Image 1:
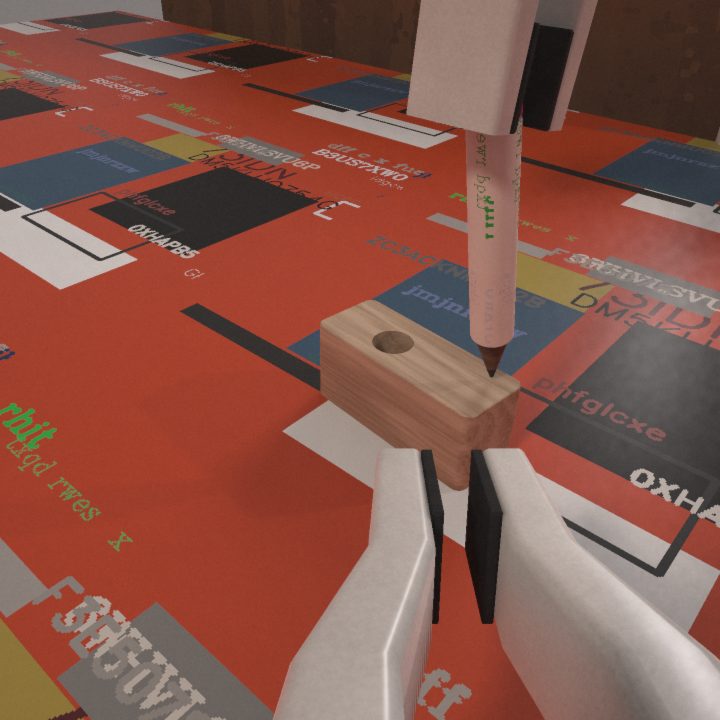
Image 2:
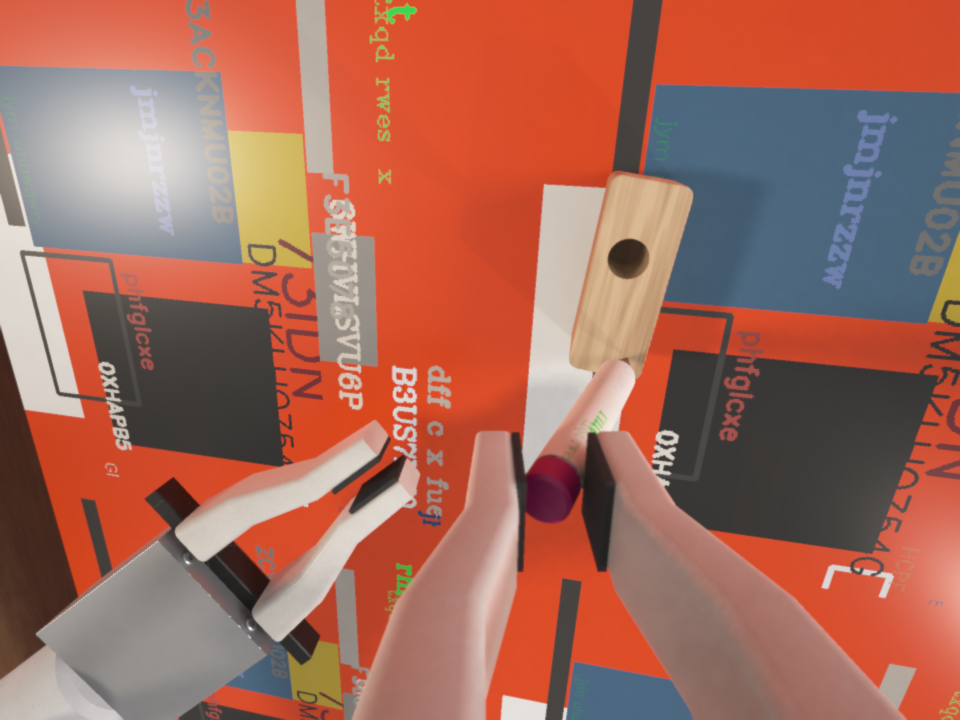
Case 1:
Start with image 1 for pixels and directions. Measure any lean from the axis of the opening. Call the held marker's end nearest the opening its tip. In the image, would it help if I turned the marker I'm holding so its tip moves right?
No
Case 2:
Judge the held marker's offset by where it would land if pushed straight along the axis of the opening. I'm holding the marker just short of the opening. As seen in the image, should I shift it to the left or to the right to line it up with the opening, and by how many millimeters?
To the left, 33.7 mm
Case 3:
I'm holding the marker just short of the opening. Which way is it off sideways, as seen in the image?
Right.
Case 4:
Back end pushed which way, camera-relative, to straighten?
Away from the camera.
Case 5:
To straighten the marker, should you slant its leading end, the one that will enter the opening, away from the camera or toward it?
toward
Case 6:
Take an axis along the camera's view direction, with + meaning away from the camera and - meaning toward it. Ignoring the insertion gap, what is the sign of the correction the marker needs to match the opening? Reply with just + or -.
+
